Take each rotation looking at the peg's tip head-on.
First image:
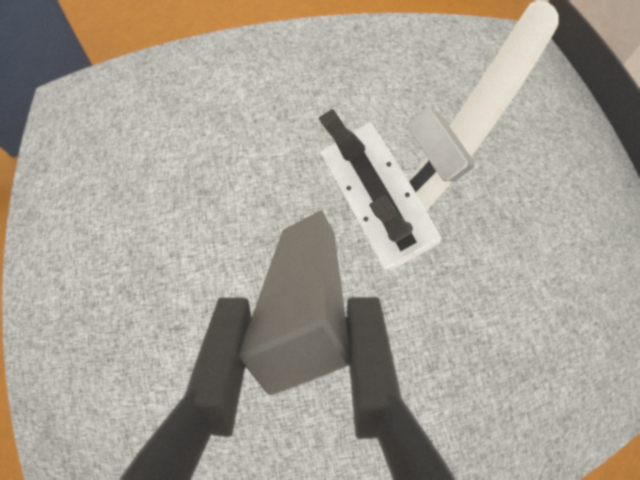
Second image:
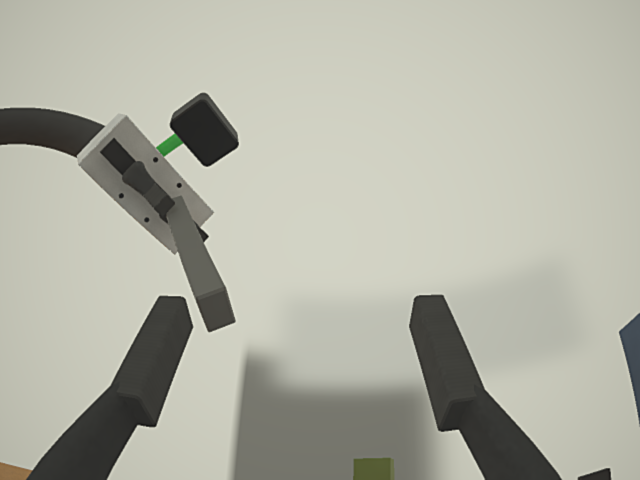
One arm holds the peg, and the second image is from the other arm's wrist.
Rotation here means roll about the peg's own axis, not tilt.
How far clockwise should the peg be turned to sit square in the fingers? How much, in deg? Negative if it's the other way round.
-27
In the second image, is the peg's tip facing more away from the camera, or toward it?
toward
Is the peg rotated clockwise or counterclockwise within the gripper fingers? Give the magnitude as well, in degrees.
clockwise, 27°
